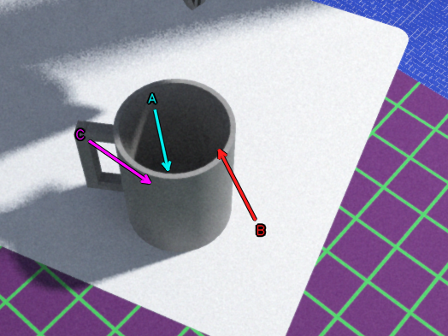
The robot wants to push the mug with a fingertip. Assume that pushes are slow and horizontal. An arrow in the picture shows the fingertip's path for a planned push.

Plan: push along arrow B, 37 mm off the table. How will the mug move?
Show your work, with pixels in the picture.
The push goes from (255, 219) to (219, 150).
In the picture, it goes mostly up.
The center of mass is at (168, 173). Projected to the push's height, it's at (169, 178).
The push's line passes right of the center of mass.
Pushing up, right of the center of mass, turns it counterclockwise.
Answer: It slides, and turns counterclockwise by about 30° (seen from above).
